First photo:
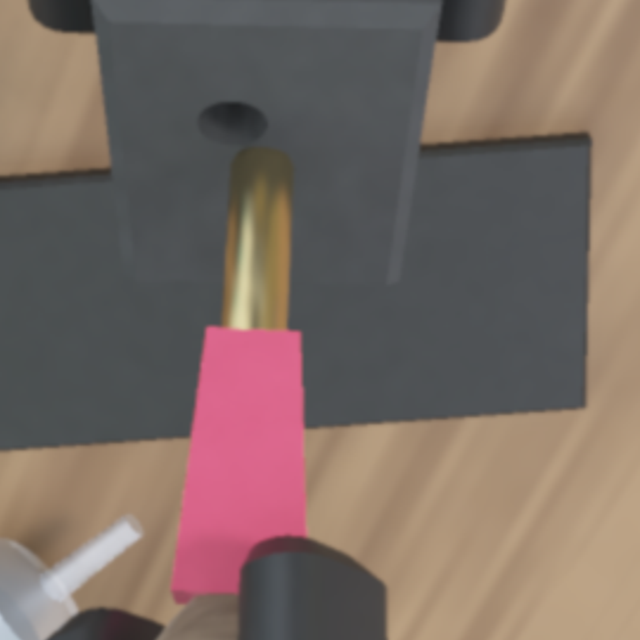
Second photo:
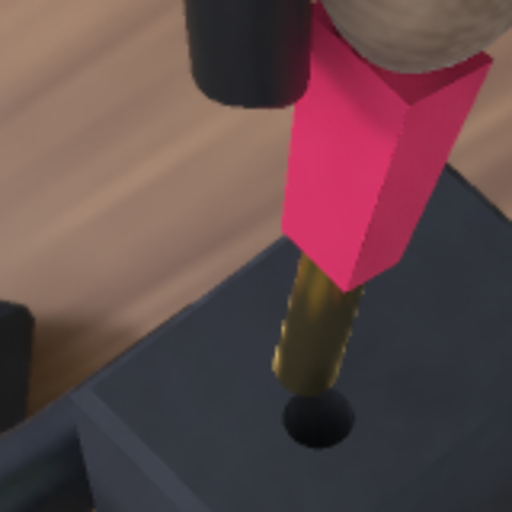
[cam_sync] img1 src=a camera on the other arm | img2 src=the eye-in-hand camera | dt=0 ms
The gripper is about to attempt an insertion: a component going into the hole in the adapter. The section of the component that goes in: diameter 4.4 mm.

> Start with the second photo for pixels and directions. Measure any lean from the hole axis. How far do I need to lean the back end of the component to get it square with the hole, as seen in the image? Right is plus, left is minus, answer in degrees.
-12°

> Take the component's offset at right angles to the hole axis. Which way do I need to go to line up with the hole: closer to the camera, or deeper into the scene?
Closer to the camera.

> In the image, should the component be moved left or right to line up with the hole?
Right

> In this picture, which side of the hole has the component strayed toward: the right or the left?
It has strayed toward the left.

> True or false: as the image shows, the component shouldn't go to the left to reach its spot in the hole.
True

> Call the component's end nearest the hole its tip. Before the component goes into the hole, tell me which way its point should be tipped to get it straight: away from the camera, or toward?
Away
